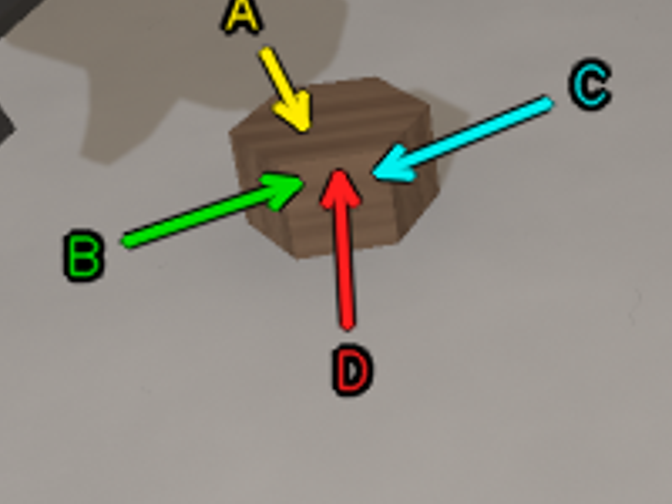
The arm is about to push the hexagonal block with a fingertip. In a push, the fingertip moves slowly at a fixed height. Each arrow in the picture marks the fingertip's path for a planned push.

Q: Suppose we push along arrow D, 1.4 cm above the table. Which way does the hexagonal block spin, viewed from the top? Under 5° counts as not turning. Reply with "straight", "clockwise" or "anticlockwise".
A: straight
